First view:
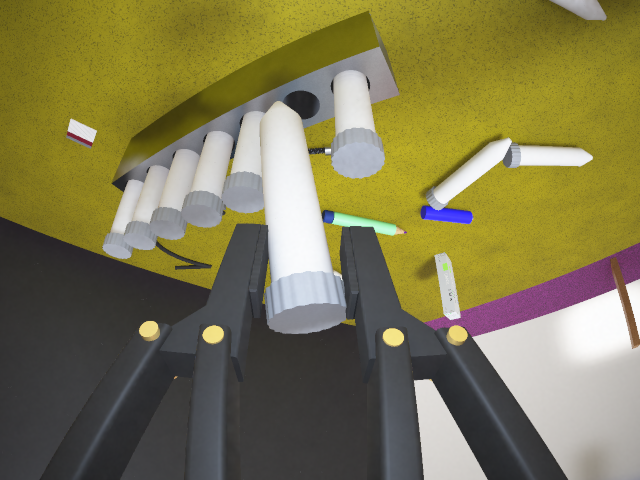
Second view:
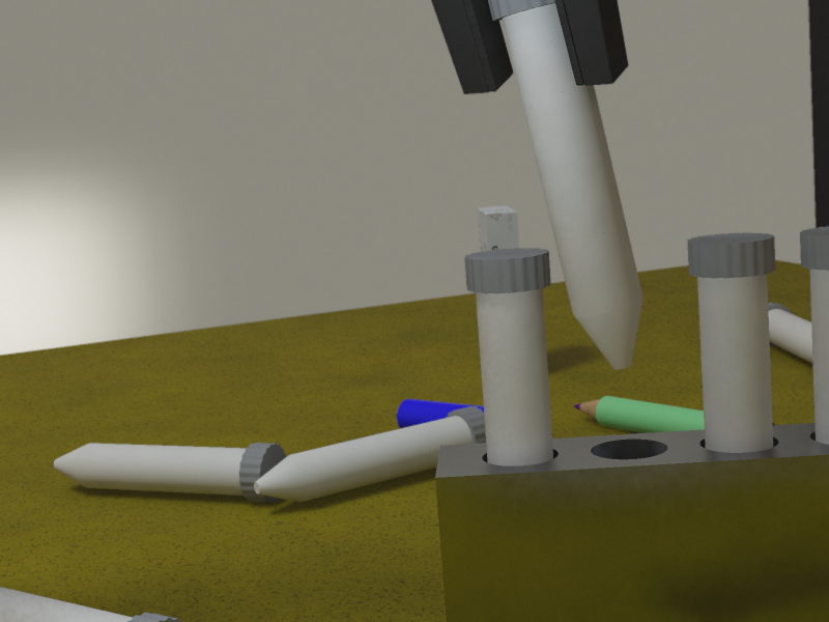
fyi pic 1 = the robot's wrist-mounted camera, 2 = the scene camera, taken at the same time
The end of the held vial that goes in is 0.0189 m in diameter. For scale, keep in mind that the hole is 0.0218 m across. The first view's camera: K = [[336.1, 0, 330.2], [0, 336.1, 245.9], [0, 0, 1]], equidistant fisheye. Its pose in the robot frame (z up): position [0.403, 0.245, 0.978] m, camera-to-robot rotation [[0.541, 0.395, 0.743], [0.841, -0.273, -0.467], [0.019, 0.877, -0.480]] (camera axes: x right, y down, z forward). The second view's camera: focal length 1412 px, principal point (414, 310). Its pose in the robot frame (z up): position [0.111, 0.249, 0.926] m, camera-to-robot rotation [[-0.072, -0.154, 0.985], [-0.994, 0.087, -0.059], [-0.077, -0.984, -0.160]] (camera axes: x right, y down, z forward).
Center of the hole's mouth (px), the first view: (301, 105)
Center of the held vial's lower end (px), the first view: (278, 105)
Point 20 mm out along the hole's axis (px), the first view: (299, 127)
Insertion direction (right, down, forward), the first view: [-0.02, -0.88, 0.48]
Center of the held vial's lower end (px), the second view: (622, 366)
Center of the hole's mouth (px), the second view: (629, 449)
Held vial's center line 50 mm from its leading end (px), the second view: (578, 182)
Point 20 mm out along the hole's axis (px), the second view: (625, 380)
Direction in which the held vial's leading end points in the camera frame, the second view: [0.25, 0.96, 0.13]
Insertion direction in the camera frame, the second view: [0.08, 0.98, 0.16]
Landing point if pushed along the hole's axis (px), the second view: (628, 473)
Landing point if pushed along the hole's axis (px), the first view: (283, 73)

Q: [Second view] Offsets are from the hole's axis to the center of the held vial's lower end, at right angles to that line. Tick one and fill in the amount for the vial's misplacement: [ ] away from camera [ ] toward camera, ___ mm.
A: Toward camera, 24.4 mm

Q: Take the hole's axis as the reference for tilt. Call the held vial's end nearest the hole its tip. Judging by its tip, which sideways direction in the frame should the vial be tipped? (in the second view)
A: Left

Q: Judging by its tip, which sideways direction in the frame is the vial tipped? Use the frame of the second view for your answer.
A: Right
